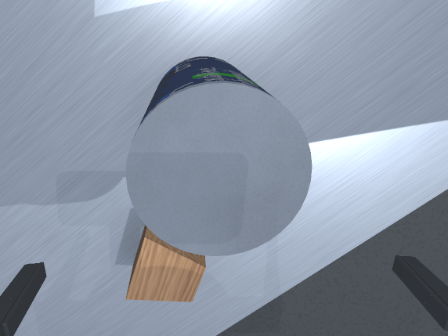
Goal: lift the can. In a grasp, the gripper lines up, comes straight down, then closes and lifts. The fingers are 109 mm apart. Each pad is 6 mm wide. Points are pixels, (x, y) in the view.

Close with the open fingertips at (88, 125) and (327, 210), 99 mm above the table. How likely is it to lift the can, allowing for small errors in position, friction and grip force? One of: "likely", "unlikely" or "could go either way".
likely
